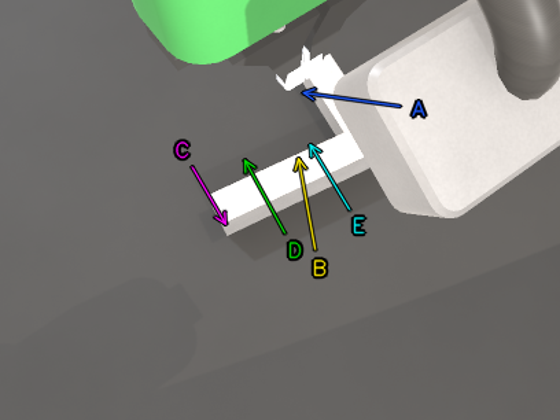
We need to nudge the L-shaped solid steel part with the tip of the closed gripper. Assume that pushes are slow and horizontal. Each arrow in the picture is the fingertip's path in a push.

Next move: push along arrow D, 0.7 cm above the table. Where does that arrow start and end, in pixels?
From [284, 233] to [245, 160]

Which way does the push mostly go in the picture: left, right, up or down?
up

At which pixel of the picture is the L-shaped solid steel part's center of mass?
[314, 149]

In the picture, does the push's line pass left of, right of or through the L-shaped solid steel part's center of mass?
Left of it

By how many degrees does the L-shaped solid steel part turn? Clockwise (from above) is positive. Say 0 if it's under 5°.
34
